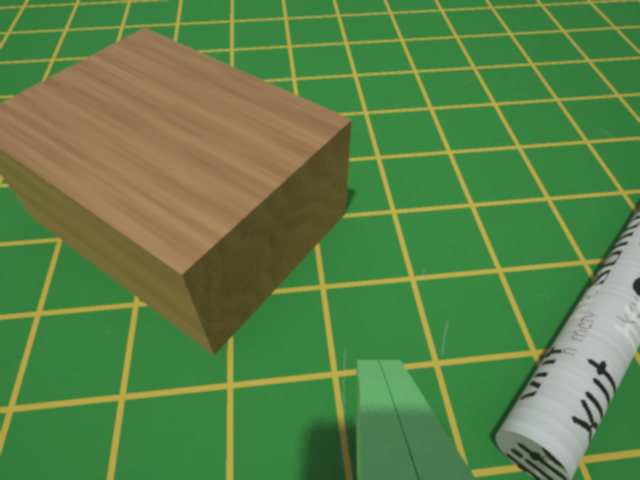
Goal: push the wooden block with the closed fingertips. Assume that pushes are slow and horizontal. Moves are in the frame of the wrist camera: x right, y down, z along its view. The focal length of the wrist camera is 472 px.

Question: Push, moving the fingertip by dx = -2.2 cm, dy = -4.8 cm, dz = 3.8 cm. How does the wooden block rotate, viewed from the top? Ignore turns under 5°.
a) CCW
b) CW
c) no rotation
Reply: a

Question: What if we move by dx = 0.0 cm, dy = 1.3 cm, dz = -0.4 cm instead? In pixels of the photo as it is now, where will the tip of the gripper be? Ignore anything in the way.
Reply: (379, 449)

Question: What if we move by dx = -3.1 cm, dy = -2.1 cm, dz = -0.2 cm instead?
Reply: (244, 297)
